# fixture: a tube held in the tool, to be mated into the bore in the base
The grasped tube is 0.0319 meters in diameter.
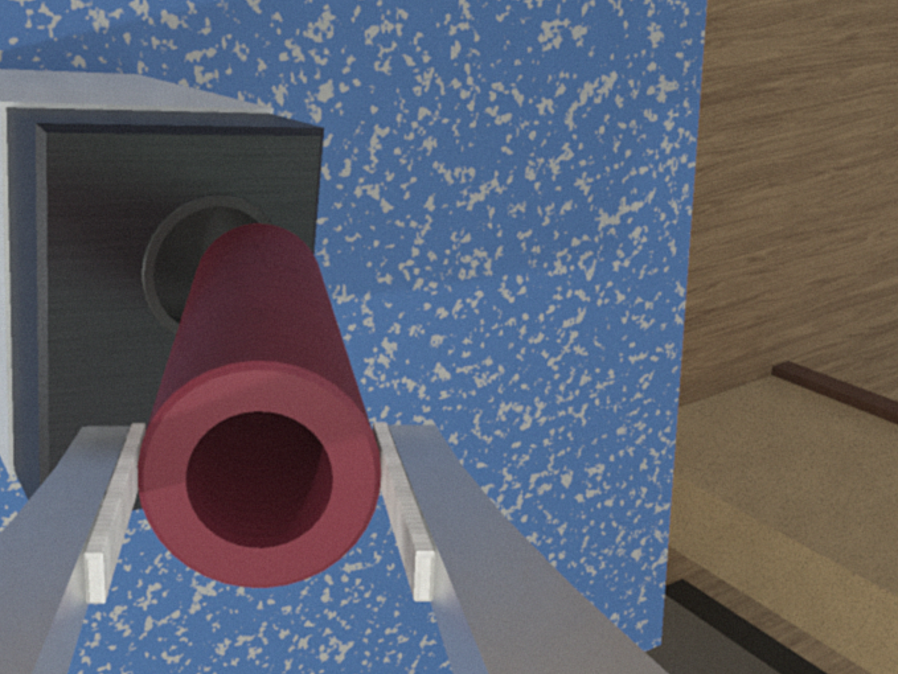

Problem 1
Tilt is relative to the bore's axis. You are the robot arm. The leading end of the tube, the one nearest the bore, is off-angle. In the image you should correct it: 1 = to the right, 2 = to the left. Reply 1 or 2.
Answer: 2
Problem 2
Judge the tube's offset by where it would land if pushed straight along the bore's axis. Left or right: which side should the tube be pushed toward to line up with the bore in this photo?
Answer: left
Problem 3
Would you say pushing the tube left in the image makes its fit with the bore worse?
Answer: No
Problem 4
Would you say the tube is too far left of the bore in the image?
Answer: No
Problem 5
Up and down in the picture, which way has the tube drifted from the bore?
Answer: Down
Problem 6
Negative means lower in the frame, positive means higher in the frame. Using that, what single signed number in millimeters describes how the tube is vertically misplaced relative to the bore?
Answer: -1.9 mm
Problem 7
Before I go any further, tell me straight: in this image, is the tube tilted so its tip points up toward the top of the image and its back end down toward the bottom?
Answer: No
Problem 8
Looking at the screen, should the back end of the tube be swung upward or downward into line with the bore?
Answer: downward
